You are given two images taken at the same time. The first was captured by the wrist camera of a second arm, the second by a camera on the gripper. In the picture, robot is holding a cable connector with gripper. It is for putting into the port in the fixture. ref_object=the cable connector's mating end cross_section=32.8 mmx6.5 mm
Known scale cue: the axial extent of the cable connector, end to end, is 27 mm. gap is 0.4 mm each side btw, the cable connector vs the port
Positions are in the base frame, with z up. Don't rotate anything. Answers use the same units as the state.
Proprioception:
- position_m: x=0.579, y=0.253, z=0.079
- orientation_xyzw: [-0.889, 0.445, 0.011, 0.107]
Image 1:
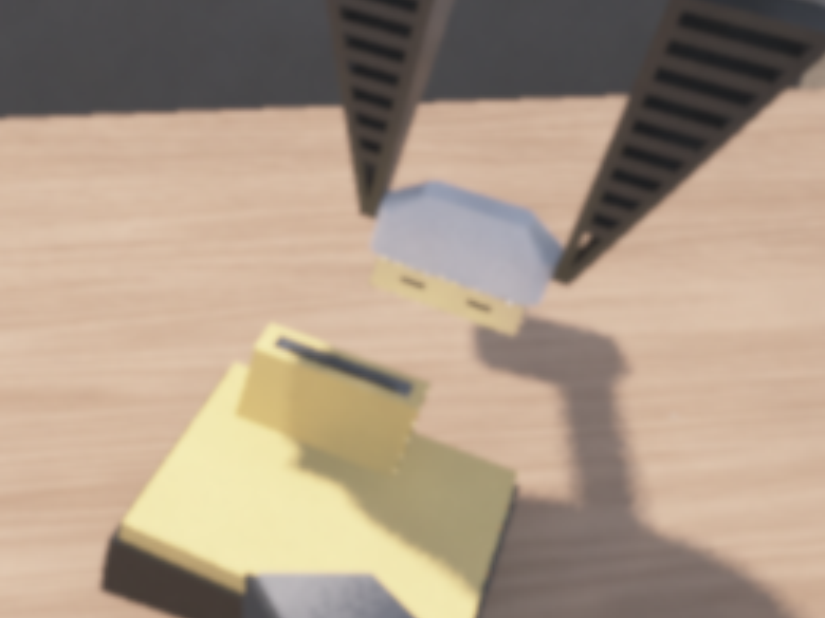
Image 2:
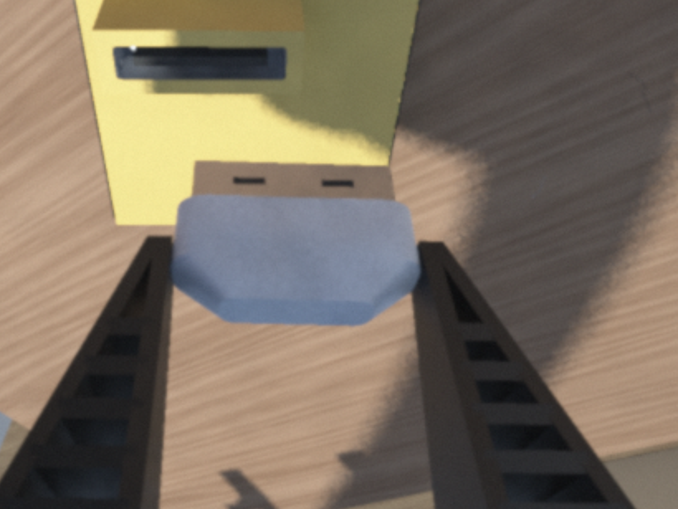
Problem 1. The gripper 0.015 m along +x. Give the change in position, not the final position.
x=0.015, y=0.000, z=0.000
